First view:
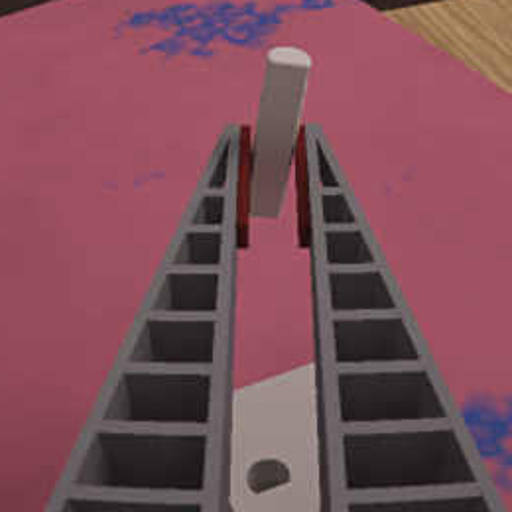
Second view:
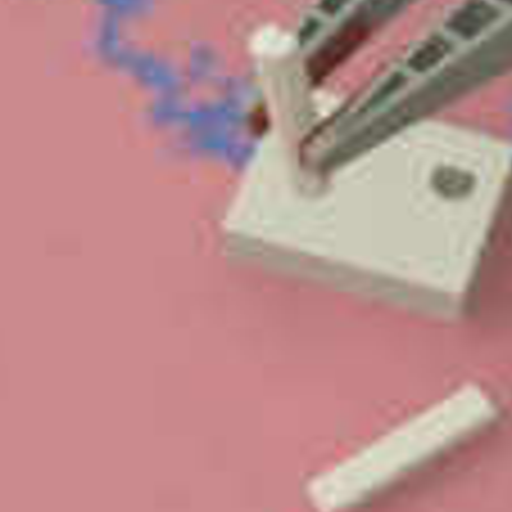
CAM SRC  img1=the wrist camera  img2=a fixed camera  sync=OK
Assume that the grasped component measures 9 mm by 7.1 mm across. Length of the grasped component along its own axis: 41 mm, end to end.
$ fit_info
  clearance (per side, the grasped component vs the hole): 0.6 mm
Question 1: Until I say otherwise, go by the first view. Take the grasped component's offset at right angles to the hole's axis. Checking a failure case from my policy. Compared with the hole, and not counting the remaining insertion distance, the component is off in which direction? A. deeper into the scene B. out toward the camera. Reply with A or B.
A
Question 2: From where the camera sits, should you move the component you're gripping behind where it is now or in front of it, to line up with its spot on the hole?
In front
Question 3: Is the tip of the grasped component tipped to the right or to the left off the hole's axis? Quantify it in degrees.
left, 12°
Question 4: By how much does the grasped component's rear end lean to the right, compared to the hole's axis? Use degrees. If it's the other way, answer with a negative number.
+12
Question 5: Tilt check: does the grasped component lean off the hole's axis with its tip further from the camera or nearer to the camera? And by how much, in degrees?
further, 2°
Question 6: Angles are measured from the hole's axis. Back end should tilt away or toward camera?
away
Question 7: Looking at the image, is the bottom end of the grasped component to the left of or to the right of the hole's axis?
right
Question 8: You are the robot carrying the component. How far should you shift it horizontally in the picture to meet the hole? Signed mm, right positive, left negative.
-6 mm
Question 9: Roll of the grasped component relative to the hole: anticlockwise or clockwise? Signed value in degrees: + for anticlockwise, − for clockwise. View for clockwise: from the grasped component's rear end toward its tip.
-22
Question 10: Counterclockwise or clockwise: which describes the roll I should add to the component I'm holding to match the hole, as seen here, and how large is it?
Counterclockwise, 22°.
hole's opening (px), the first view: x=267, y=477
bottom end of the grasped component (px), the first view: x=261, y=211
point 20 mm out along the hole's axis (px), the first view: x=260, y=430
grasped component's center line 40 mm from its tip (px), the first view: x=289, y=61
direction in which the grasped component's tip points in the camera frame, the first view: [-0.13, 0.82, 0.55]
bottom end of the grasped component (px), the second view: x=312, y=184
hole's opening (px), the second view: x=454, y=180
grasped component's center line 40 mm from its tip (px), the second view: x=275, y=42
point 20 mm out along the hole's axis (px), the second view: x=456, y=127
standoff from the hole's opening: 45 mm
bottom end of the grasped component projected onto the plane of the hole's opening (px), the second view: x=315, y=303
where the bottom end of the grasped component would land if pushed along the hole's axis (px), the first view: x=275, y=339
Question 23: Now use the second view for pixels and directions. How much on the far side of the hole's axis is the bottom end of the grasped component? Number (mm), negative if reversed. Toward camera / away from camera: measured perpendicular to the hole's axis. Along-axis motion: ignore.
-32
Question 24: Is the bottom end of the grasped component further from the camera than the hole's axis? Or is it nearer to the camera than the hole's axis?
nearer
